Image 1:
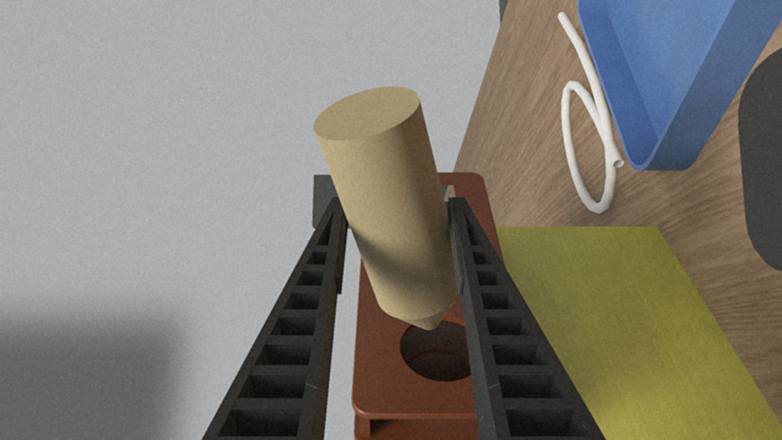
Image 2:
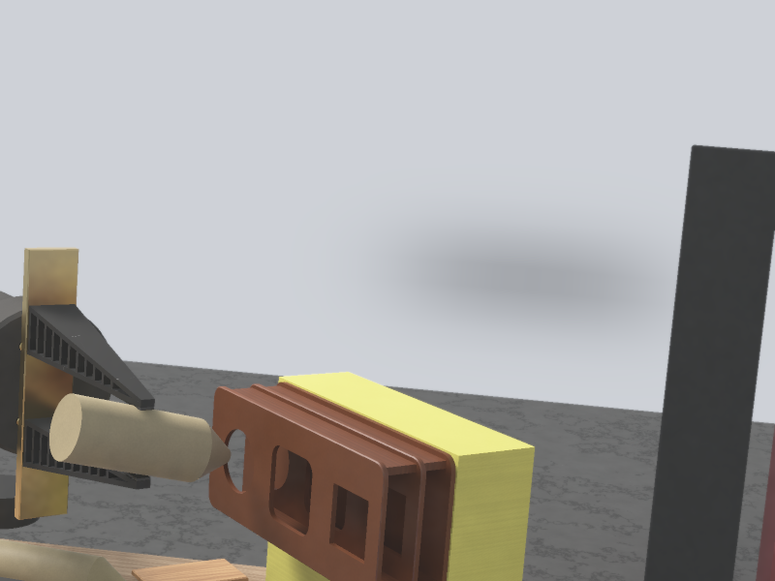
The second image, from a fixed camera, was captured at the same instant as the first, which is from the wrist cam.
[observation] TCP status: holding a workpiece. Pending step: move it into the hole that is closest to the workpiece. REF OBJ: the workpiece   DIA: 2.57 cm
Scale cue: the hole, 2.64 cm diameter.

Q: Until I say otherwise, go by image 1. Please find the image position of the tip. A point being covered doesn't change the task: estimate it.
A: (430, 322)
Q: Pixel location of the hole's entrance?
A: (442, 346)
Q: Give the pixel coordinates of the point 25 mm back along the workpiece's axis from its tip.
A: (411, 261)
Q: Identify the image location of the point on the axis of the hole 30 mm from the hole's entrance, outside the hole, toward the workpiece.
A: (448, 273)
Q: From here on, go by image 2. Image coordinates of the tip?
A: (227, 456)
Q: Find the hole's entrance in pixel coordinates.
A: (238, 461)
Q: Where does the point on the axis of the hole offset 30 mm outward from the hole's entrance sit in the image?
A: (171, 468)
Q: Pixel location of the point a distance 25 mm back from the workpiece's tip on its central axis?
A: (173, 446)
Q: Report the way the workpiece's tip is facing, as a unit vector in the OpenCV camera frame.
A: [0.78, 0.22, 0.59]
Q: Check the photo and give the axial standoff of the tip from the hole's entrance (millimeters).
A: 7.1
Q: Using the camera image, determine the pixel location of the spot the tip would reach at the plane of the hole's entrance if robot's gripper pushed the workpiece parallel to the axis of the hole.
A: (242, 454)
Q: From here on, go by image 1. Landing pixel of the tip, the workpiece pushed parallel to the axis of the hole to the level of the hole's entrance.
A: (429, 338)
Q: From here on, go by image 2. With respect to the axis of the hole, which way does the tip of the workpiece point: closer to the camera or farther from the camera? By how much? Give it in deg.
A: 5 degrees farther
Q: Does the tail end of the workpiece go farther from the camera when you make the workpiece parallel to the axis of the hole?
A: Yes
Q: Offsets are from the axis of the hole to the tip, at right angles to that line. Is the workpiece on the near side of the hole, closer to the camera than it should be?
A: Yes
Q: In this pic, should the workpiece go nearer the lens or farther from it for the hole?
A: Farther
